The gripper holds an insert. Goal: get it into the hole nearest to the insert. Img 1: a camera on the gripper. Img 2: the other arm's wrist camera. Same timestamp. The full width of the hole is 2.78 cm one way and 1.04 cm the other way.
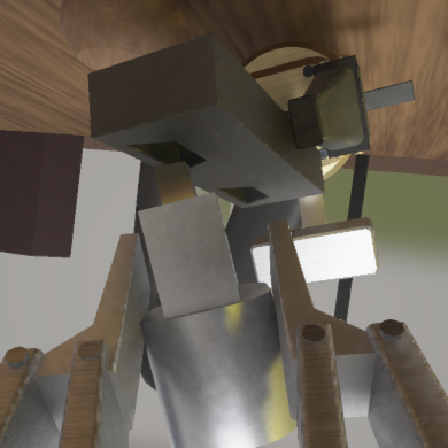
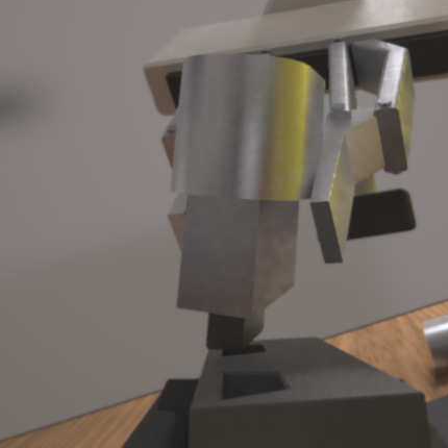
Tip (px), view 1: (173, 168)
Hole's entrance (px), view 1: (173, 155)
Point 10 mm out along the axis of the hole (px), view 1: (176, 192)
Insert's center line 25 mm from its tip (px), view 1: (195, 258)
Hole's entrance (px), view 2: (243, 349)
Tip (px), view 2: (238, 337)
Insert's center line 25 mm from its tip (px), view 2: (246, 238)
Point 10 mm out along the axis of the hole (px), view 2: (242, 307)
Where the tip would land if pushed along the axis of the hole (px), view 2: (239, 350)
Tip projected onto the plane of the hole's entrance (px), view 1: (173, 158)
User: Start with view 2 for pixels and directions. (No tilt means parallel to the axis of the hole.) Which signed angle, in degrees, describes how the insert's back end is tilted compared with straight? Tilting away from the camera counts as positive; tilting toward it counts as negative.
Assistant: -12°
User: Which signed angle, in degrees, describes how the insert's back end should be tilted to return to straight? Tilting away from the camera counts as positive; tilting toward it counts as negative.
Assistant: +12°
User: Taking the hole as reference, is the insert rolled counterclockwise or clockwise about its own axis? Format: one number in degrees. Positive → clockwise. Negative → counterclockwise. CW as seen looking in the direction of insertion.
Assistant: +21
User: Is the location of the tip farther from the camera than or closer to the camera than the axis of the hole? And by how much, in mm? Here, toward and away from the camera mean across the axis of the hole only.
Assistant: 2 mm closer
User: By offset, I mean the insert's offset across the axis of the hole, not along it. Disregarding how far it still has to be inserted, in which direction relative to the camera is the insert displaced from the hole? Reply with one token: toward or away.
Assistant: toward
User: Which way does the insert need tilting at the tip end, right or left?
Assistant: Right
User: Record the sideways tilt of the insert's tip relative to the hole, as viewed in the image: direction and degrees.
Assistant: Left, 5°
